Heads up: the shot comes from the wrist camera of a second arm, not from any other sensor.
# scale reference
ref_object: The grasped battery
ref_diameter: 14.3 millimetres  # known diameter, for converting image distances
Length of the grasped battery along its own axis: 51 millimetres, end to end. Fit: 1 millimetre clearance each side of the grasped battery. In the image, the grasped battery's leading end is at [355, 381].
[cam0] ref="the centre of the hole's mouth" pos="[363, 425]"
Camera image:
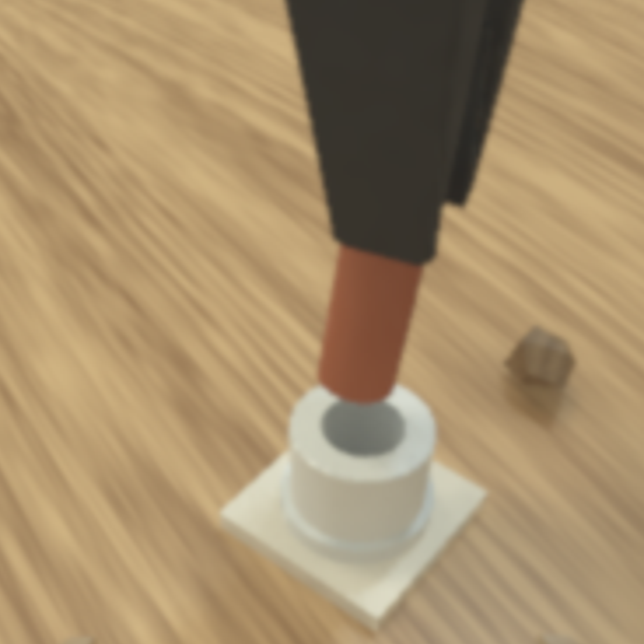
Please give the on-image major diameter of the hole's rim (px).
86

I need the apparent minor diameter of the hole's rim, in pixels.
61

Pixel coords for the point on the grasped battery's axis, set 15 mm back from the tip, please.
[370, 310]

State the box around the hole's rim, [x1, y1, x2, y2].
[320, 395, 406, 457]

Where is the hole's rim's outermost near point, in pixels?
[360, 457]

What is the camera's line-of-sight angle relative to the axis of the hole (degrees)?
44

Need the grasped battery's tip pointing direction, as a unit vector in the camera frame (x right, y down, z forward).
[-0.12, 0.69, 0.71]

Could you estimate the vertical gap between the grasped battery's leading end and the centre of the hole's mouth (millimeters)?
10.6

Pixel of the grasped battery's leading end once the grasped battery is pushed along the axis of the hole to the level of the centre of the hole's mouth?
[352, 422]

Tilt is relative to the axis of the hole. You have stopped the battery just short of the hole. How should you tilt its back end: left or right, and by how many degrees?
Left, 6°

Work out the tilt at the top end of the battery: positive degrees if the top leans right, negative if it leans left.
+6°

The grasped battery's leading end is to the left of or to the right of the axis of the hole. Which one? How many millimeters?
2.1 mm left

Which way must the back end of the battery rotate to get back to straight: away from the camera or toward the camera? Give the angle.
Toward the camera, 8°

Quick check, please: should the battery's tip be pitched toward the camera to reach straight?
No

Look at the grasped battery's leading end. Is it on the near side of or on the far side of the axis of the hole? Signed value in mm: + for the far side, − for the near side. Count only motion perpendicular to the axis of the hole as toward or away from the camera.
0.7
